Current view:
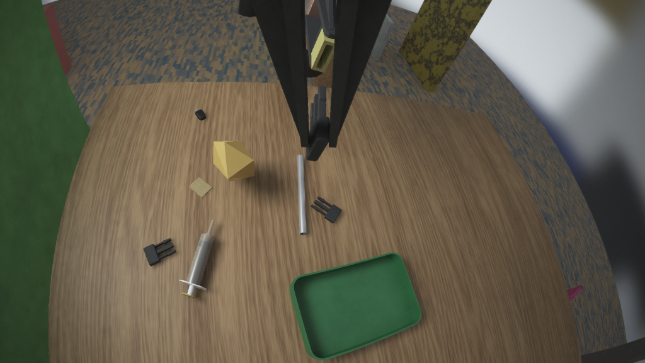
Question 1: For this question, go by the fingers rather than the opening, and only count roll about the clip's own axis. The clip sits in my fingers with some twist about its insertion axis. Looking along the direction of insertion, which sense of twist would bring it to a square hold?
Counterclockwise
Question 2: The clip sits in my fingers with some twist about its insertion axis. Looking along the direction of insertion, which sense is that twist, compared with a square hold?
Clockwise
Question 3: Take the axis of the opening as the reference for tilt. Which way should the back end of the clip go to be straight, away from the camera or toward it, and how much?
Toward the camera, 8.2 degrees.
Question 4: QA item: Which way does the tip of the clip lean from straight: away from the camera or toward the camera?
The tip leans 8.2° toward the camera.
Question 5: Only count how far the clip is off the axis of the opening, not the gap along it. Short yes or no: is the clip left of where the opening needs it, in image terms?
Yes
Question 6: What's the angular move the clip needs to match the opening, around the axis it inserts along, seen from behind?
4.2 degrees clockwise
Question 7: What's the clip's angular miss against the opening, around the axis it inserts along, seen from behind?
4.2 degrees counterclockwise
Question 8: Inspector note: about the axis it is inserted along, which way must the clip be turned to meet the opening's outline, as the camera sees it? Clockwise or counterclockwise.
clockwise
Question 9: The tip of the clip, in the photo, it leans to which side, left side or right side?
right
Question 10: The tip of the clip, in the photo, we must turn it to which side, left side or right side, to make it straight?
left
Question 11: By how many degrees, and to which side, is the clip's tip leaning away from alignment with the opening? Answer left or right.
2.7 degrees, right
